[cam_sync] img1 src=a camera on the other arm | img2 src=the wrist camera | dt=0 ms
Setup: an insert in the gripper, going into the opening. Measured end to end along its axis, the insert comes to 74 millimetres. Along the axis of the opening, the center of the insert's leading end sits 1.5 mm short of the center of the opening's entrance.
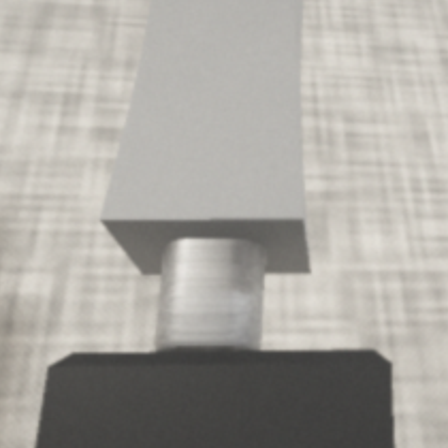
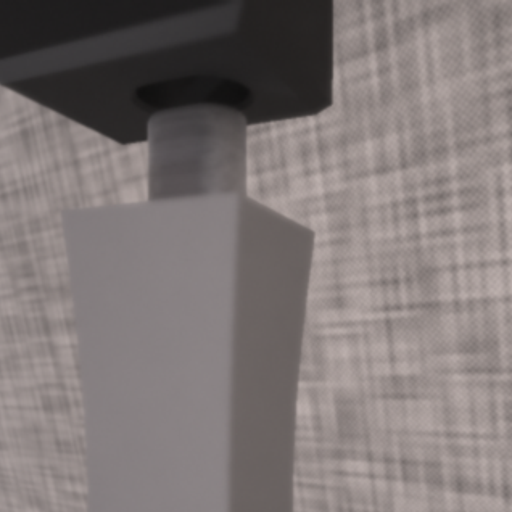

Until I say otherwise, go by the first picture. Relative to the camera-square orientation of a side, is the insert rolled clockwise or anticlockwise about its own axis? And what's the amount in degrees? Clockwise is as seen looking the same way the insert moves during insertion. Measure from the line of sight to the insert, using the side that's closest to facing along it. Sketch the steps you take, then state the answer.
Across its tip, its midline runs from (157, 352) to (257, 352)
Square to the camera, that would run from (156, 351) to (258, 354)
So it's rolled about 10° clockwise
Final answer: Clockwise, 10°

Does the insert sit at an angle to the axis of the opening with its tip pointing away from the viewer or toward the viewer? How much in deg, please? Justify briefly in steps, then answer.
Tip at (207, 352)
30 mm back along its center line: (231, 32)
If it were straight, that would be at (229, 33)
The difference has a component of 0.2 px toward the viewer
At about 5.71 px/mm, that's 0.2 / 5.71 = 0.0 mm
Its rear end leans asin(0.0 / 30) = 0° that way
Final answer: 0°

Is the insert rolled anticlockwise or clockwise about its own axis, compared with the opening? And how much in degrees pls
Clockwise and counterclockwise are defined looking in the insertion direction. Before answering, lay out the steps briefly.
Across its tip, its midline runs from (157, 352) to (257, 352)
Matched to the opening, that would run from (157, 352) to (257, 352)
So it's rolled about 0°
Final answer: 0°
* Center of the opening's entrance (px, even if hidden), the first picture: (209, 371)
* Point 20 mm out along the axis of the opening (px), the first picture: (224, 139)
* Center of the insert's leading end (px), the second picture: (197, 118)
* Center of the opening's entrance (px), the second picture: (192, 99)
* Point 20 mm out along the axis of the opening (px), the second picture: (193, 343)
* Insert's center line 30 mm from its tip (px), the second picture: (196, 478)
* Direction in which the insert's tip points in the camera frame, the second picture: [0.01, -1.00, -0.06]
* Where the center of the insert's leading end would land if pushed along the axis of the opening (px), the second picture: (197, 100)
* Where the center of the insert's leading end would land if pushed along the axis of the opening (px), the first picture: (206, 372)

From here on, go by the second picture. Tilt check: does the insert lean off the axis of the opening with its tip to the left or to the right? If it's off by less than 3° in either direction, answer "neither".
neither
